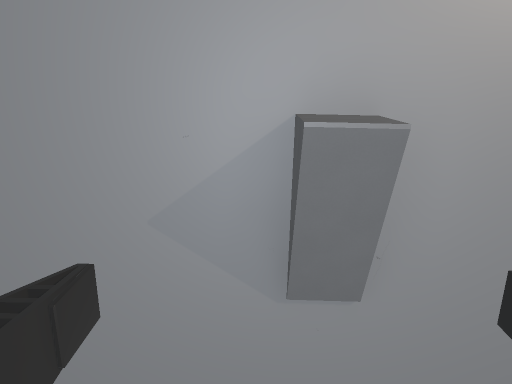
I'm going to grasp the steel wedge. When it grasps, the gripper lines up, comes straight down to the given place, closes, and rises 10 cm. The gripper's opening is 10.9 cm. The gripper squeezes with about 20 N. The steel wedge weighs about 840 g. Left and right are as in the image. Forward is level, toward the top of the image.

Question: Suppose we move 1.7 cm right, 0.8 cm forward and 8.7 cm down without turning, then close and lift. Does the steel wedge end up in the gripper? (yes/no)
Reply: yes

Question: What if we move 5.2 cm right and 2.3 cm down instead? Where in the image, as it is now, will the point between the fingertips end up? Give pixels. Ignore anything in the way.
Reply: (449, 258)

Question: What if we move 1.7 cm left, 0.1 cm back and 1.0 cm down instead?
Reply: (239, 278)

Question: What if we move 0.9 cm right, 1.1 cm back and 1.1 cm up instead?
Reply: (335, 355)

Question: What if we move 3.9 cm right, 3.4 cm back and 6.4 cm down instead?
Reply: (370, 287)
